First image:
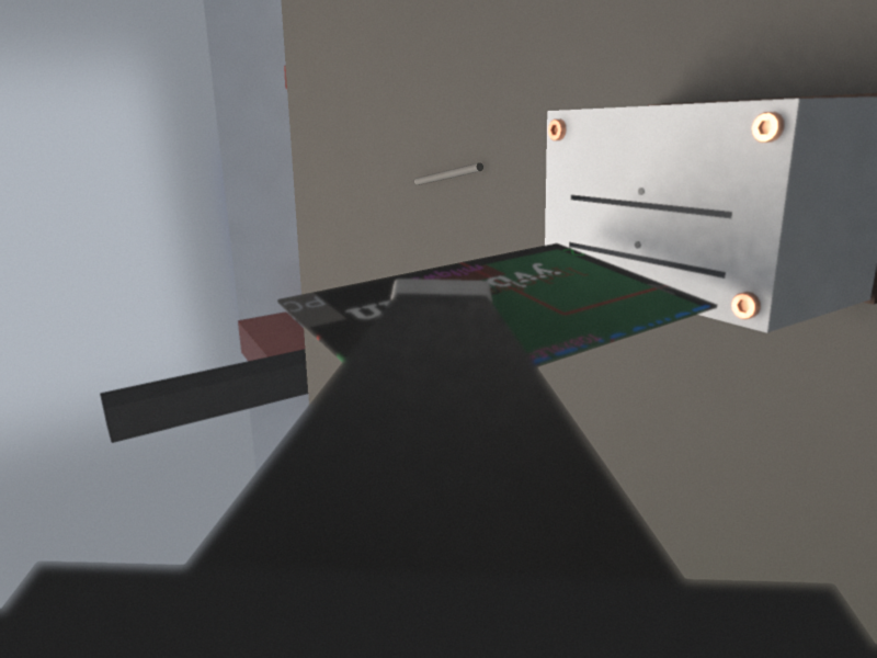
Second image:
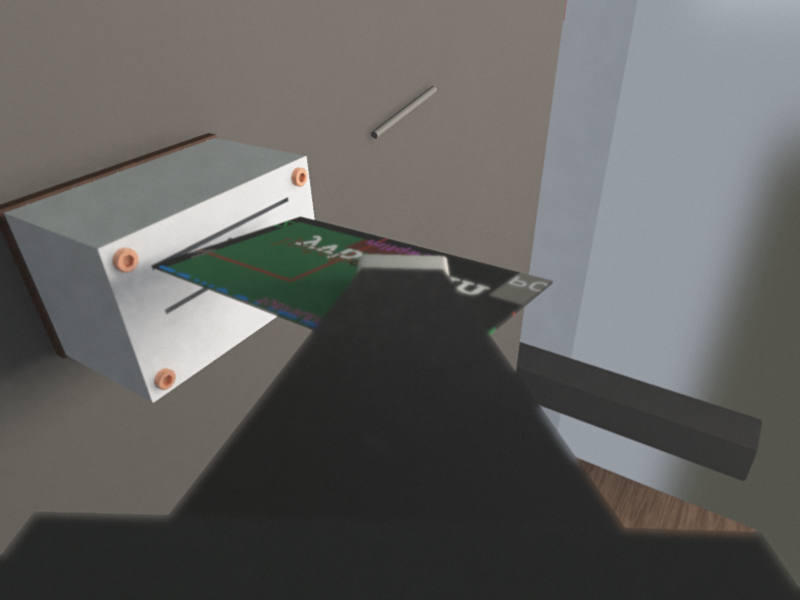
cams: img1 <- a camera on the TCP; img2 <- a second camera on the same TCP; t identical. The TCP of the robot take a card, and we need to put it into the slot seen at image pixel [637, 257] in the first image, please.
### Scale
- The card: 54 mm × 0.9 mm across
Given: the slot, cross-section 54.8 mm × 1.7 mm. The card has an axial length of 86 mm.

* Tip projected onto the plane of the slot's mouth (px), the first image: [652, 266]
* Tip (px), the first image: [628, 271]
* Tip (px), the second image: [234, 238]
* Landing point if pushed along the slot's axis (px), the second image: [212, 232]
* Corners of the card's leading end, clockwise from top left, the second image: [156, 263], [297, 217], [297, 219], [157, 266]
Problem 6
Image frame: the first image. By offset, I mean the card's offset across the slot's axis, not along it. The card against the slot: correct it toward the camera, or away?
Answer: away
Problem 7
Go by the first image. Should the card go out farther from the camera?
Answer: Yes
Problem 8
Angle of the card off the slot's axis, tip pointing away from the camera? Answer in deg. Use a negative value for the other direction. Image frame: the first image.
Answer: 1
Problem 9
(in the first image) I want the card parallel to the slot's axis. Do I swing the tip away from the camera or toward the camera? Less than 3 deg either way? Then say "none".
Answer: none
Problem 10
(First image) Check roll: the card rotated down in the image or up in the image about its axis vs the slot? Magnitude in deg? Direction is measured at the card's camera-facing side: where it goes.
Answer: Down, 8 deg
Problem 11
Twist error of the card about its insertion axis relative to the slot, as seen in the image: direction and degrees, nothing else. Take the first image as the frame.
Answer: clockwise 8°
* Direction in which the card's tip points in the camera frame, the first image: [0.84, -0.22, 0.50]
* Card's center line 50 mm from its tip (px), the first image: [475, 309]
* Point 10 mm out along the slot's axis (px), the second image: [250, 236]
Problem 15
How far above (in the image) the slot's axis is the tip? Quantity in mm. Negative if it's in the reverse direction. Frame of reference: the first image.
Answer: -3
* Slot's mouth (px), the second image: [227, 229]
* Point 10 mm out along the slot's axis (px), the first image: [611, 262]
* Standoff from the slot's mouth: 9 mm
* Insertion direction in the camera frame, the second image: [-0.83, -0.27, 0.48]
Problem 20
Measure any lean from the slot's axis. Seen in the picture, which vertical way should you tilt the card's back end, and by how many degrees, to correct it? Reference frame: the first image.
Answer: Up, 2°
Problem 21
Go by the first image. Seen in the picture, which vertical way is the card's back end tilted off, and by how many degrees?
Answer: Down, 2°
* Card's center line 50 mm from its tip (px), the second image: [371, 281]
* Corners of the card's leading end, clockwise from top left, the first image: [560, 243], [713, 302], [712, 305], [560, 246]
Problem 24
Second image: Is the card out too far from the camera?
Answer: No
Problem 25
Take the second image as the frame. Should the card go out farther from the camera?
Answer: Yes
